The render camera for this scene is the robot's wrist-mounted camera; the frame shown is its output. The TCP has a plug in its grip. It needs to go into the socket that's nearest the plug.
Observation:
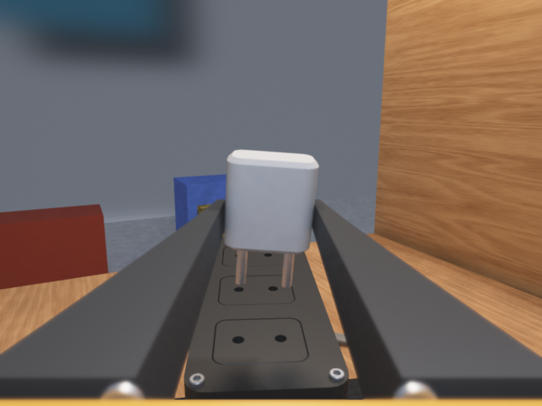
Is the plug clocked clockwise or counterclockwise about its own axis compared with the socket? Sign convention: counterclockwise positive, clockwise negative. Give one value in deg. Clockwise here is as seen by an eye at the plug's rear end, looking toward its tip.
-4
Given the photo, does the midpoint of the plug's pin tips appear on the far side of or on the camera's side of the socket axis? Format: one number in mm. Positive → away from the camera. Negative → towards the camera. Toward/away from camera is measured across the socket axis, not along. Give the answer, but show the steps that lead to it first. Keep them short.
Tip at (263, 284), socket at (259, 339)
Gap along the axis ≈ 29.4 mm
Pushed straight in, it lands at (263, 345)
Its miss has a component of 6.2 px towards the camera
Scale that way ≈ 1.39 px/mm
Offset = 6.2 / 1.39 = 4.5 mm
Answer: -4.5
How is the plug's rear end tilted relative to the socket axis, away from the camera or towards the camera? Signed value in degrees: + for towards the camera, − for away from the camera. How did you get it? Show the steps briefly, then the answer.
If it were straight, the plug would be seen about 62° from end-on
It's seen about 59° from end-on
Its rear end leans 62 - 59 = 3° towards the camera, so its tip points away from the camera
Answer: +3
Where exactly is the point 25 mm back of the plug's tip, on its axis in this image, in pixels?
(267, 229)
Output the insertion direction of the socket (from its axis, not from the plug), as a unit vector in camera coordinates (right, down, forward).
[-0.01, 0.96, 0.28]
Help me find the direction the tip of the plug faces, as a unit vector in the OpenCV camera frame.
[-0.07, 0.94, 0.32]
